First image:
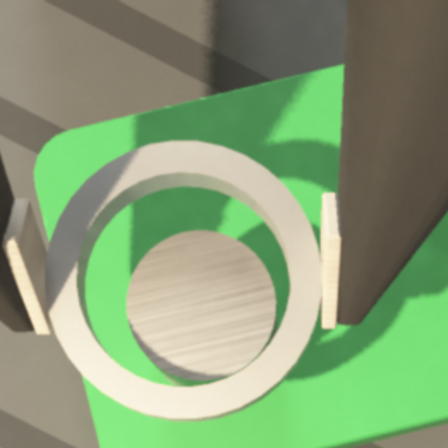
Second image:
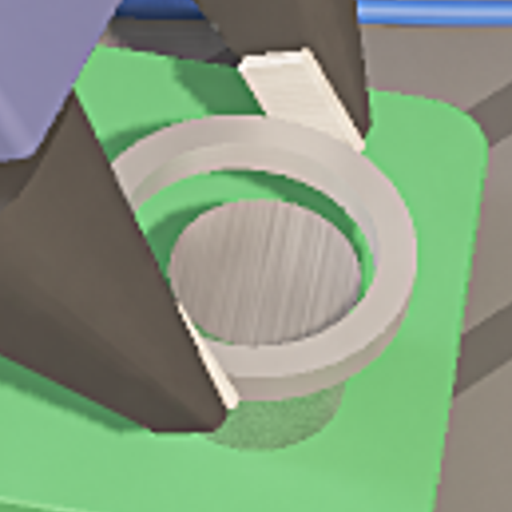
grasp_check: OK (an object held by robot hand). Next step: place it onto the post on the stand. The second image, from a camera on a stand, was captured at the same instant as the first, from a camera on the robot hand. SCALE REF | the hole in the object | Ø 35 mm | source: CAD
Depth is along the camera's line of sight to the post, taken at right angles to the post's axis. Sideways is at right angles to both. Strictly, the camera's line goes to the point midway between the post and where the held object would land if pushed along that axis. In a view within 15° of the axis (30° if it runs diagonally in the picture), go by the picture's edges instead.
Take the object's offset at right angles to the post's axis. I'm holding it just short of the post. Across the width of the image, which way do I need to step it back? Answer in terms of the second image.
To the right.
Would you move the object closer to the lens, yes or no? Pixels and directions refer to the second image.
No
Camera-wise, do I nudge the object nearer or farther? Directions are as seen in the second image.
farther
